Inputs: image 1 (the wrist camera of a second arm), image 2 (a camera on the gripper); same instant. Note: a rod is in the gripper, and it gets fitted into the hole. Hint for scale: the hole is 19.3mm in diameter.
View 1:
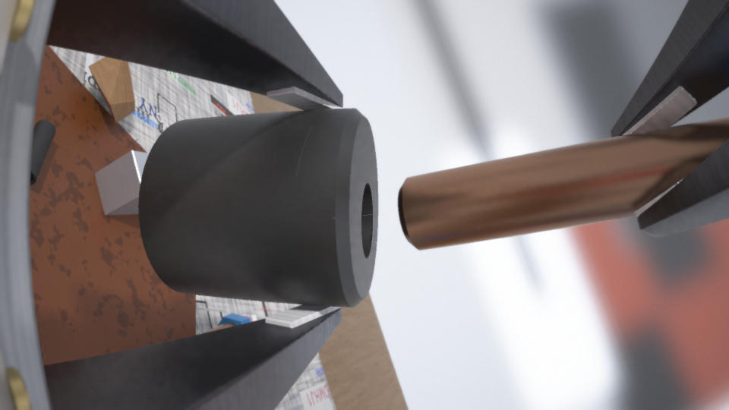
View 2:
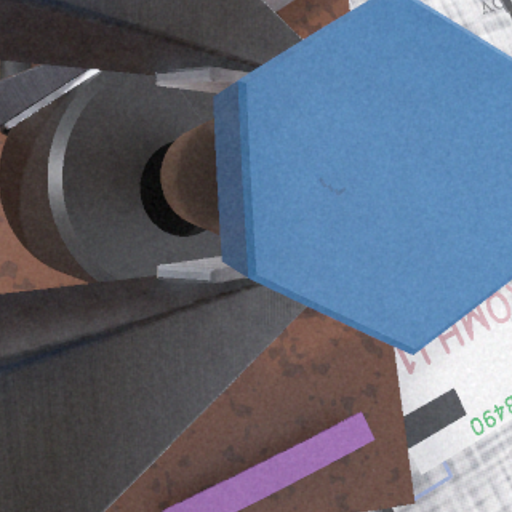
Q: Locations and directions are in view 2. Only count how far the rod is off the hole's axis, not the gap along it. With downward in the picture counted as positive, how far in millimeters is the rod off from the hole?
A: -2.3 mm
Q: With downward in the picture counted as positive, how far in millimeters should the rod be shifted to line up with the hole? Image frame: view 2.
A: +2.3 mm
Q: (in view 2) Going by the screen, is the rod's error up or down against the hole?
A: The error is up on the screen.
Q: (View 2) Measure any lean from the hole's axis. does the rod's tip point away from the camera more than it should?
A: yes
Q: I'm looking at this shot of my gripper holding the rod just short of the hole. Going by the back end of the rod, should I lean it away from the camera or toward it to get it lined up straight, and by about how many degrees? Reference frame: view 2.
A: Away from the camera, 18°
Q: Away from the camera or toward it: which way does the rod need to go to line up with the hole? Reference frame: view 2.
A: toward
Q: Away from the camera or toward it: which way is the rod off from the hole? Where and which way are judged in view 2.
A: away
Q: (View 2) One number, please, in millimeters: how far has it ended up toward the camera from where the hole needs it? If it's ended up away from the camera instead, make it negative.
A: -0.6 mm
